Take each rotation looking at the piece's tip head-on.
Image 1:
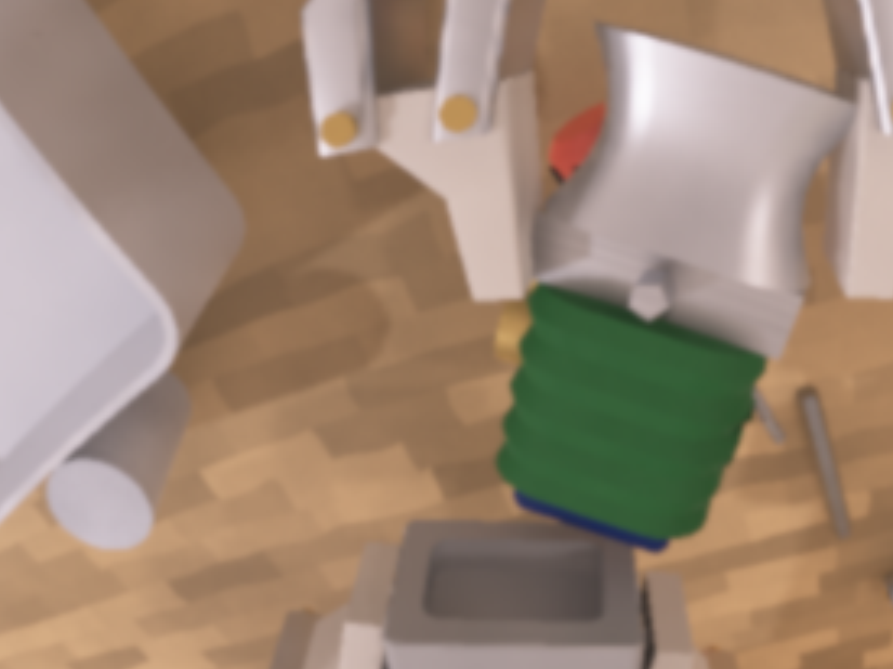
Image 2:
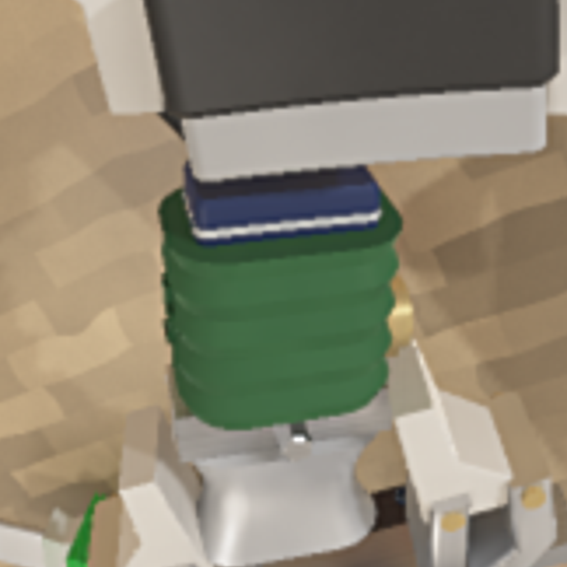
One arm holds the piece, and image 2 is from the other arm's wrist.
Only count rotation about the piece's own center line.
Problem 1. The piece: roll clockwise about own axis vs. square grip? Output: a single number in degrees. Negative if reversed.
-10
